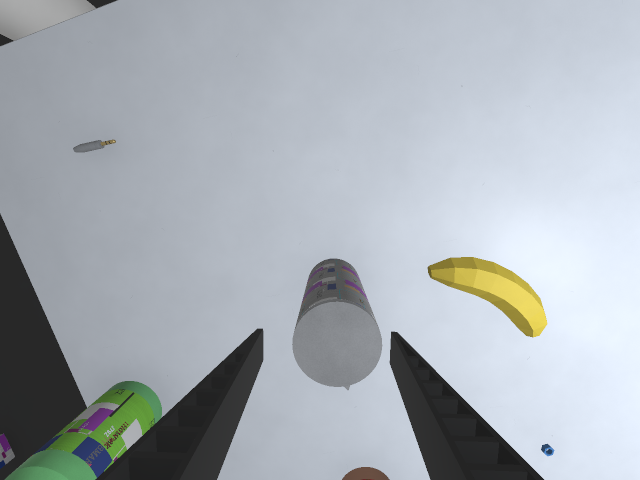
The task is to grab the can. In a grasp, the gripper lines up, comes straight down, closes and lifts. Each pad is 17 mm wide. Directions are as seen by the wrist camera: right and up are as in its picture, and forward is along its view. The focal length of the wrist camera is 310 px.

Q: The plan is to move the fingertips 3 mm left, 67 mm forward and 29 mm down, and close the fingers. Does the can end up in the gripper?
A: No.
